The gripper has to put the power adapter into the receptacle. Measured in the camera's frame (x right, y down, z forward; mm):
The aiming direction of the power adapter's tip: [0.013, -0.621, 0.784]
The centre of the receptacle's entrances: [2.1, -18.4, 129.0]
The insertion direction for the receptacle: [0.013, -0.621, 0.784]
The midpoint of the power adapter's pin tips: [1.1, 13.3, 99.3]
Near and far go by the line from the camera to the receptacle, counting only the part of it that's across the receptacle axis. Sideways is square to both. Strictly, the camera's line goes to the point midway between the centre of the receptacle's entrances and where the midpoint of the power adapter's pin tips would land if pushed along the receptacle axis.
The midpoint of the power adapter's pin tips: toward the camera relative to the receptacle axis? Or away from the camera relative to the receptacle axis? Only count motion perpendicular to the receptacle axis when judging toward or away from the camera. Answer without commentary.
away
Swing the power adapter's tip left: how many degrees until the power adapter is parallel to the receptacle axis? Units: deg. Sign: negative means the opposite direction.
0
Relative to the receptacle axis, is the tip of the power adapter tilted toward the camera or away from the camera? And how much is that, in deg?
0°
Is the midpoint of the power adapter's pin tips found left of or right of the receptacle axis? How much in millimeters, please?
left, 1 mm
